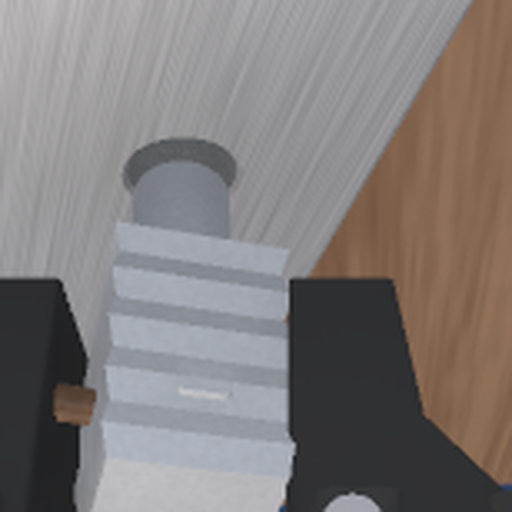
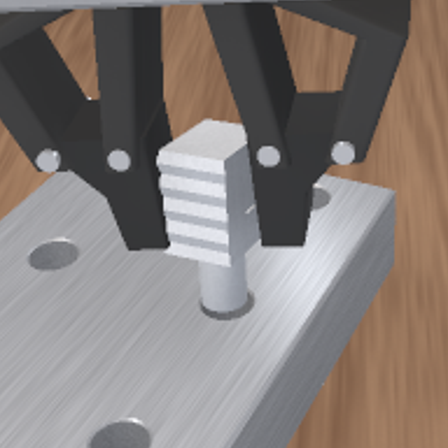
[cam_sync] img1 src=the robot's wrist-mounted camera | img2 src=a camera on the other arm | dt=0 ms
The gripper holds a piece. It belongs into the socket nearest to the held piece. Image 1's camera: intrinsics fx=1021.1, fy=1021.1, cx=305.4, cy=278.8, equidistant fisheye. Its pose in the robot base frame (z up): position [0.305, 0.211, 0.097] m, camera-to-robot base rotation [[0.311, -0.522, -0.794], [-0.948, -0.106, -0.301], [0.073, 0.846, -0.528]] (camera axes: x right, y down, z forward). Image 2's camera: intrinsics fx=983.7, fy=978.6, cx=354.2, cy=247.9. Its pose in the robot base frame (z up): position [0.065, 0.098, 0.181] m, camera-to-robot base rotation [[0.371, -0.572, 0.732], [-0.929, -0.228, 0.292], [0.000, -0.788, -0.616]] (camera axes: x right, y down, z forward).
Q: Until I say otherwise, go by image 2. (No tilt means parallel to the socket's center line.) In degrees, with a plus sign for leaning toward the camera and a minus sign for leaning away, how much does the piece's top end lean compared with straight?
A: -10°

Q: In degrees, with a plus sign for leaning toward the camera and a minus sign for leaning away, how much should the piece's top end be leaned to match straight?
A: +10°

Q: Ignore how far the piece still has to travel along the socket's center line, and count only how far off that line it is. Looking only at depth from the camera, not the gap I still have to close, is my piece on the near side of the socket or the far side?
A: It's on the near side.

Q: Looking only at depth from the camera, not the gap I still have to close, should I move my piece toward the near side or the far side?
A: Toward the far side.

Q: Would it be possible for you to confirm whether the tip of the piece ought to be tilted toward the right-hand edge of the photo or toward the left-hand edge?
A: It ought to be tilted toward the right-hand edge.

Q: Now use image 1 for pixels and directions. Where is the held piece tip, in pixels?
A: [181, 195]

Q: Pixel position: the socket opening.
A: [182, 176]

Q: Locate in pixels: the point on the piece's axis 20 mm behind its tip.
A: [178, 336]

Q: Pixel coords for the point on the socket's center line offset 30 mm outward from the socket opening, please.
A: [185, 426]

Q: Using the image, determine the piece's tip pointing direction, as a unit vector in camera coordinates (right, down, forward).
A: [-0.07, -0.74, 0.66]

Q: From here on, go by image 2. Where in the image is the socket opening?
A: [227, 301]

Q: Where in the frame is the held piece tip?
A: [224, 300]

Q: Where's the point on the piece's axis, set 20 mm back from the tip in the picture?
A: [219, 225]

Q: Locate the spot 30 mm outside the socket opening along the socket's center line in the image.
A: [216, 198]

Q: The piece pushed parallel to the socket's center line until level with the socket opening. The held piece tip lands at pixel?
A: [225, 305]

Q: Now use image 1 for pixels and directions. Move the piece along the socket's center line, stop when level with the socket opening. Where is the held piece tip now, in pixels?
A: [181, 184]
